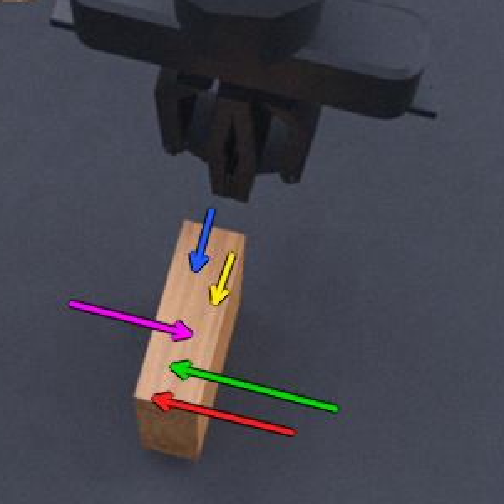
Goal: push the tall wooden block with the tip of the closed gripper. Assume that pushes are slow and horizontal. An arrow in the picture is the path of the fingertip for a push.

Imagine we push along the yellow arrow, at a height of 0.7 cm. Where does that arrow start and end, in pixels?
From [232, 254] to [215, 302]

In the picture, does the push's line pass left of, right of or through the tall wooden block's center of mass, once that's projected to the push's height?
Through it

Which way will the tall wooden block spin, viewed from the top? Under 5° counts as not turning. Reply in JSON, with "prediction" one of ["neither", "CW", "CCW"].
{"prediction": "neither"}
